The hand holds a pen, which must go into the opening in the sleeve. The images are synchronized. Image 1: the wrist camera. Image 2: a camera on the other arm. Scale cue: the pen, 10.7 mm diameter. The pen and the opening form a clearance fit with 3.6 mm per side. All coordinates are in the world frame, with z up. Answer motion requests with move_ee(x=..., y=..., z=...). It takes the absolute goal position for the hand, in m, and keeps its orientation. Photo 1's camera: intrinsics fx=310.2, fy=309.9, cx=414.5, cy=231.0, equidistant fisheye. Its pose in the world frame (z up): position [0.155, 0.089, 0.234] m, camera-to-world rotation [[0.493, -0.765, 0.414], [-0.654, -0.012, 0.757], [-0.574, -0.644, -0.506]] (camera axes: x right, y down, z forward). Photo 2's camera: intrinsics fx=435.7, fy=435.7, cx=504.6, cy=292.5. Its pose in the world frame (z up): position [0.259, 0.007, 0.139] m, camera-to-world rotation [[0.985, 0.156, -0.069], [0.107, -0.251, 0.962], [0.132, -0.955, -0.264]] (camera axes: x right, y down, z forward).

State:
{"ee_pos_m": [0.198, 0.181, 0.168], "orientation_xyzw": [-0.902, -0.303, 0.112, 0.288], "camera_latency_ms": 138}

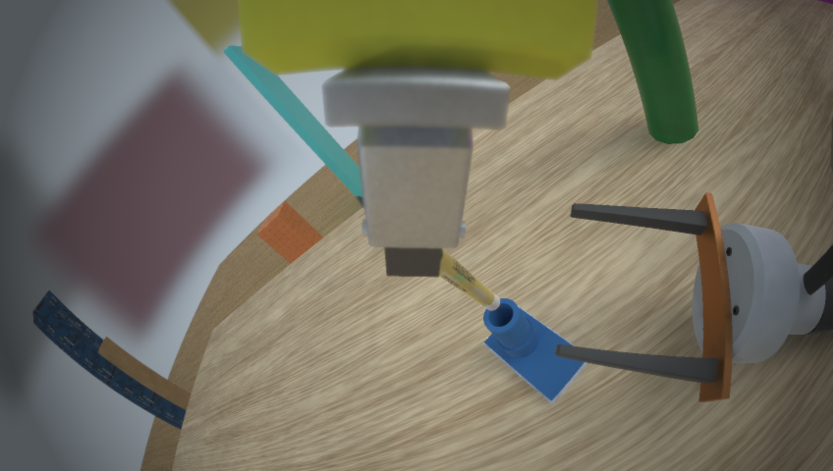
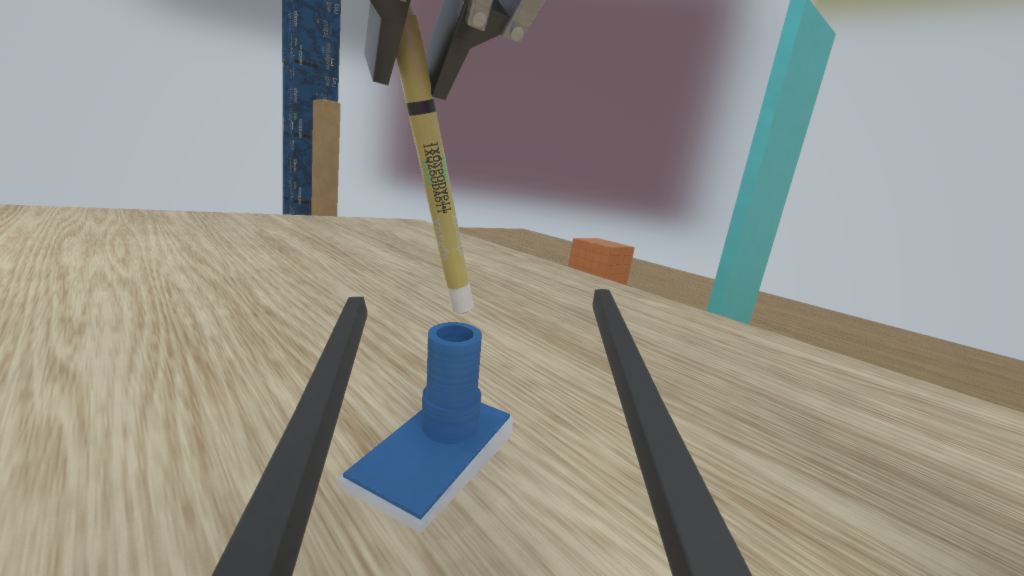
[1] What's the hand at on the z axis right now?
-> 0.168 m

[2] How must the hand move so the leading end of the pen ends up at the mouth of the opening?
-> move_ee(x=0.196, y=0.179, z=0.156)
